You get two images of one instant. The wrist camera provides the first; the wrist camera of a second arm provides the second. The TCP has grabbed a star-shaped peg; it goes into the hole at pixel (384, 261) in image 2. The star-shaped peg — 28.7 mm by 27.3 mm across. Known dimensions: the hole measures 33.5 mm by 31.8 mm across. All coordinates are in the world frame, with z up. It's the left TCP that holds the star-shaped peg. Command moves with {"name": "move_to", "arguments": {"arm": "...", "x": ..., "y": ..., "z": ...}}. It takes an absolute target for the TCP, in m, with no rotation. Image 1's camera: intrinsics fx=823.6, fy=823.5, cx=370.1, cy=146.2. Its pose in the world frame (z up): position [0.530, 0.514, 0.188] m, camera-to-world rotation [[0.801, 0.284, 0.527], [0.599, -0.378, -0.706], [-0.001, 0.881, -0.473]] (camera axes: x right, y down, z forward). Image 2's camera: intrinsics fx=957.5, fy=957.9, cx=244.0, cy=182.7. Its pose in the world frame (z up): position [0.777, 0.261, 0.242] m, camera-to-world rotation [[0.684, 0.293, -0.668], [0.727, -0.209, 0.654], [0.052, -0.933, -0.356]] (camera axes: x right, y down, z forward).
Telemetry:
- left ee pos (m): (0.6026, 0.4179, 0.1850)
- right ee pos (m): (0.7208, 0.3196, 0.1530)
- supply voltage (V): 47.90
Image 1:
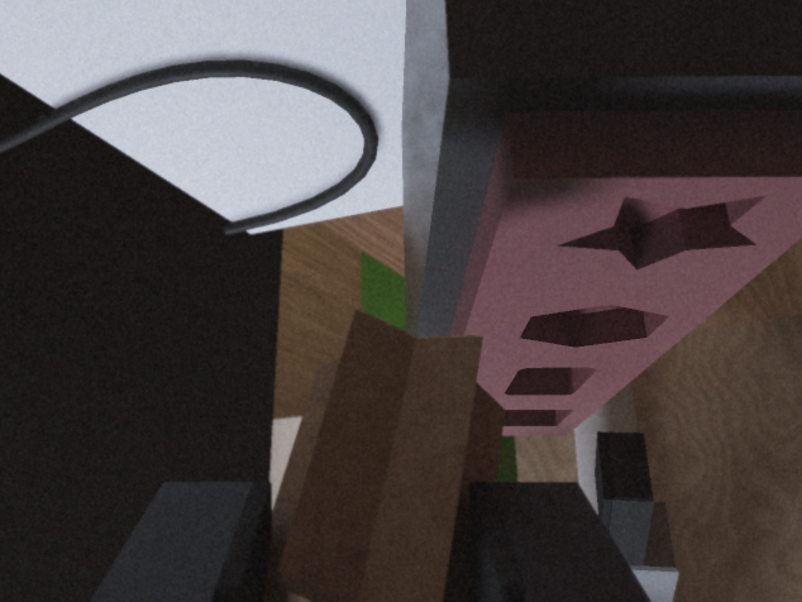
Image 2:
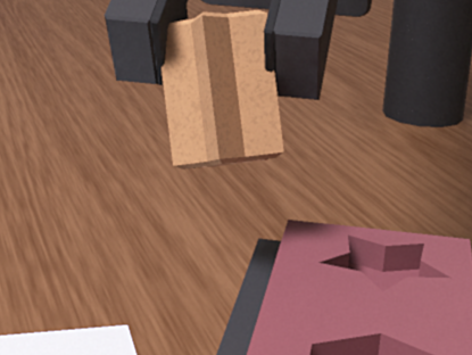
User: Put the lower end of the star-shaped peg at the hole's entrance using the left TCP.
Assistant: {"name": "move_to", "arguments": {"arm": "left", "x": 0.6366, "y": 0.4414, "z": 0.1635}}
